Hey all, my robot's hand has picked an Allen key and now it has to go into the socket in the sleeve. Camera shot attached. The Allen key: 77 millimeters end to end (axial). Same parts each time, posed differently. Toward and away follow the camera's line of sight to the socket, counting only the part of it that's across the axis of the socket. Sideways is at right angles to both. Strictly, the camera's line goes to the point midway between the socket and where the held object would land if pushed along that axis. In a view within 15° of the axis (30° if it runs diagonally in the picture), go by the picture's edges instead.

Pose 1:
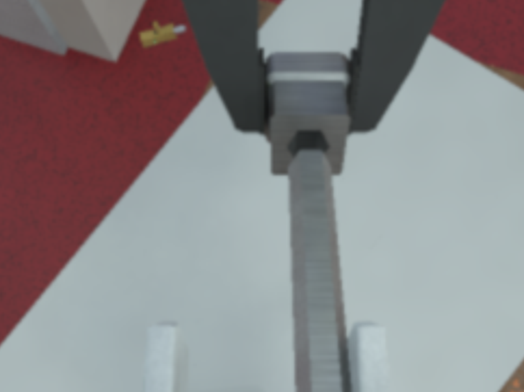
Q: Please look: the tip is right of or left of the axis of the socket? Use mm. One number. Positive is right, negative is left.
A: 0

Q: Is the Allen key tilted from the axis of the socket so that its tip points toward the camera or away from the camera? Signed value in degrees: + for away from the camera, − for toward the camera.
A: 0

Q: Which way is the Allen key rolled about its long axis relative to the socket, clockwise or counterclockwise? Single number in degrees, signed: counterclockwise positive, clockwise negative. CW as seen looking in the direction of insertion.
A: 0

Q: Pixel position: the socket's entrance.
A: [308, 146]

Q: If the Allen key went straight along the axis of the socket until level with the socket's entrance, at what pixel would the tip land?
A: [308, 146]

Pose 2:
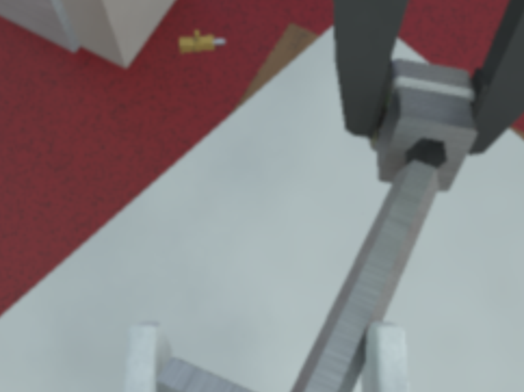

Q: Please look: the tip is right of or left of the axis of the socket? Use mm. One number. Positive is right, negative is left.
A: -2

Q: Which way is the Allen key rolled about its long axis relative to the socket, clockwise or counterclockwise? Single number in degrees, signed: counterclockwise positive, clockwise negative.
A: 2

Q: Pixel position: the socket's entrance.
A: [425, 157]

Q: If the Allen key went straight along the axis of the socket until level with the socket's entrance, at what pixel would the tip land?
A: [417, 163]

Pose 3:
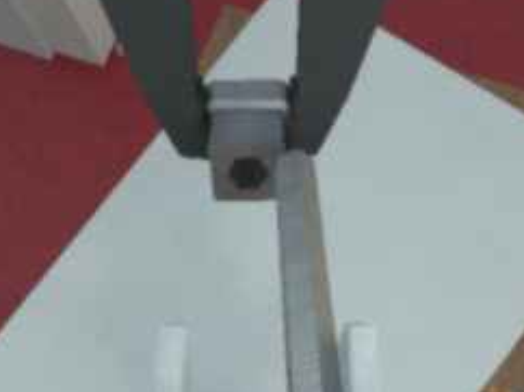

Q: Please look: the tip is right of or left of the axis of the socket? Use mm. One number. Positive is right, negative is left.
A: 11

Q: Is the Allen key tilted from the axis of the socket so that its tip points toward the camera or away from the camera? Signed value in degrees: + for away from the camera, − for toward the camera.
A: 0

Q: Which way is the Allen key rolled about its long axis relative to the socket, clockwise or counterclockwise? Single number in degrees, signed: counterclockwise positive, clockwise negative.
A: 22

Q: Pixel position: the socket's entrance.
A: [247, 173]

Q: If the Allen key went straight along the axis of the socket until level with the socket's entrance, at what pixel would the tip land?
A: [293, 159]

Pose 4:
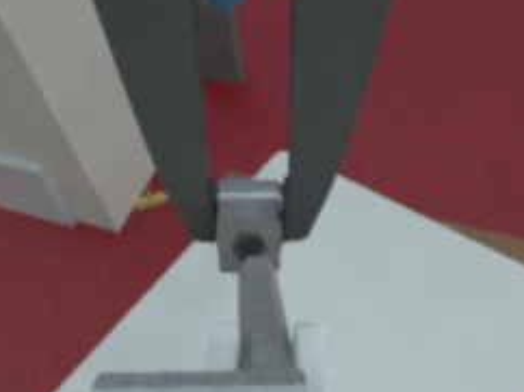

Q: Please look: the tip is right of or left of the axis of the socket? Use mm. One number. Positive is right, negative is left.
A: 2

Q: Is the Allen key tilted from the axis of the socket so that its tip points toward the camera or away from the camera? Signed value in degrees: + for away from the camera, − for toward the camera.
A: 17

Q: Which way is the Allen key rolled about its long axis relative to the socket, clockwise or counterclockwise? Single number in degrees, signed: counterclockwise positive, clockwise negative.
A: -1

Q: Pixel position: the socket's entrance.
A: [249, 247]

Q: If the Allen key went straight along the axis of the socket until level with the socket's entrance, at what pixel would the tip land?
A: [256, 246]
